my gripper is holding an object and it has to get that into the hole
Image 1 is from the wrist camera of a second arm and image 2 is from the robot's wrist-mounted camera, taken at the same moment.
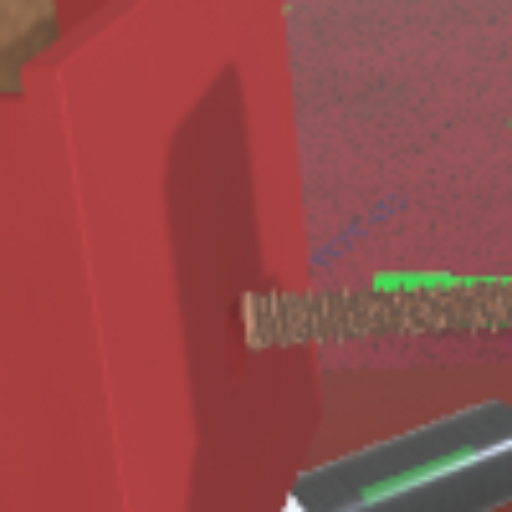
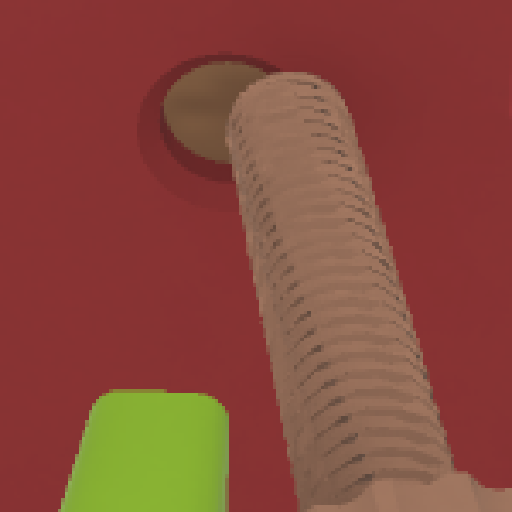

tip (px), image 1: x=247, y=321
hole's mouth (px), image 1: x=236, y=342
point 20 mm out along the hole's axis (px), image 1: x=389, y=341
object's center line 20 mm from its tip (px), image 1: x=400, y=311
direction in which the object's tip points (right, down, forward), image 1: [-1.00, 0.07, -0.02]
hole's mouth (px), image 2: x=227, y=133
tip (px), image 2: x=287, y=122
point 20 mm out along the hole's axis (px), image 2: x=205, y=315
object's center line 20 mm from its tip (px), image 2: x=332, y=303
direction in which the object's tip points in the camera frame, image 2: [-0.14, -0.40, 0.90]
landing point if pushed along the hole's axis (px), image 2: x=287, y=117
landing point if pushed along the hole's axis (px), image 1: x=241, y=321
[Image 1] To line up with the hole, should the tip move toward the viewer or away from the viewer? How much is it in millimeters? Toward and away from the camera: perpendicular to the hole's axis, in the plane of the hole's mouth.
3.0 mm toward
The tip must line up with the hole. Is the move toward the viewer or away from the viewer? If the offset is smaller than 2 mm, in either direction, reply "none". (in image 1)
toward
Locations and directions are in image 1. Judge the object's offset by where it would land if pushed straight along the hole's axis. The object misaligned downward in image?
No
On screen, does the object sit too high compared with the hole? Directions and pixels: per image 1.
Yes
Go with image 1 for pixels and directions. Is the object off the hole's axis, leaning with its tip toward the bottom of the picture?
yes
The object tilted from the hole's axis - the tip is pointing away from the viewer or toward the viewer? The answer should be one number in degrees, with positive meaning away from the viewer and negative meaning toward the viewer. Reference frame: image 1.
-8.3
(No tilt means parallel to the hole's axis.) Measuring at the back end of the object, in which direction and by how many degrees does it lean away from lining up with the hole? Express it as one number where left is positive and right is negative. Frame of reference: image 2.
-9.0°
